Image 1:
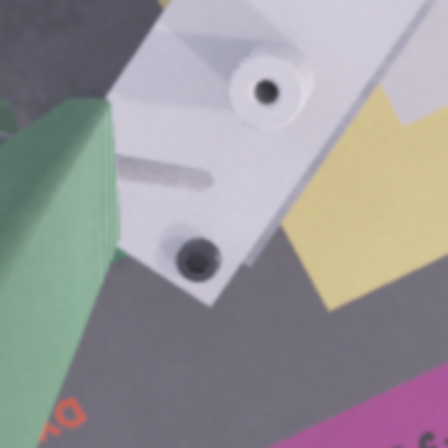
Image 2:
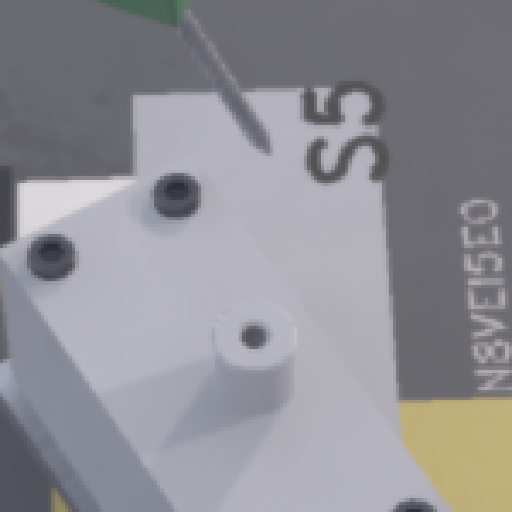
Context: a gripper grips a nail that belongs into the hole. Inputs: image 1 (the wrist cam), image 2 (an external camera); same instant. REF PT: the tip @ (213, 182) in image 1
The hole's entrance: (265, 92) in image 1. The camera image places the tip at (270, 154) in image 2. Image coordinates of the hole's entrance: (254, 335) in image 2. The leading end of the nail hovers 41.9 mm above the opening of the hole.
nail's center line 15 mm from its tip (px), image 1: (167, 174)
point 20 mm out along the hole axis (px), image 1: (242, 122)
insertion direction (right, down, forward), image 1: [-0.02, -0.20, 0.98]
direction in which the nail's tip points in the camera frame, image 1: [0.13, 0.10, 0.99]
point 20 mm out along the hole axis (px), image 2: (252, 250)
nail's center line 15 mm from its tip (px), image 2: (226, 88)
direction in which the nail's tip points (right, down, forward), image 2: [0.33, 0.49, 0.80]
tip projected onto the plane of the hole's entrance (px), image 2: (271, 340)
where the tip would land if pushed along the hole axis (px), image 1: (267, 109)
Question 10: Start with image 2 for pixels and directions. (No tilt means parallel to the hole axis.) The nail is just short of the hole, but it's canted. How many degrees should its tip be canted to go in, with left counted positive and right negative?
+19.8°
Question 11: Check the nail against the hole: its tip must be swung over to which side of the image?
Left
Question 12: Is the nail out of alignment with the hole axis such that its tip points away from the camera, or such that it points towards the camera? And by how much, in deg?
1.1° away
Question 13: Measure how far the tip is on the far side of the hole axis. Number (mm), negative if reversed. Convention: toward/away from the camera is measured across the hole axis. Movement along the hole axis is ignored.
-1
